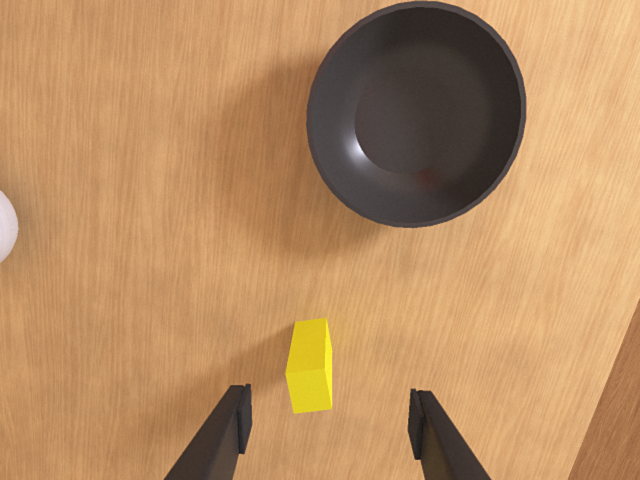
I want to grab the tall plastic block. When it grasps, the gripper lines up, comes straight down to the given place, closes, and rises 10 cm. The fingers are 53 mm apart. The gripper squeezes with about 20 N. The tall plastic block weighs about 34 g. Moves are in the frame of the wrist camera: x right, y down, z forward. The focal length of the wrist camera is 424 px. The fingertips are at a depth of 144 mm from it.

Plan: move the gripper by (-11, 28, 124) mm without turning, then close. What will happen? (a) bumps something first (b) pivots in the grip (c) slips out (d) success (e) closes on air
d
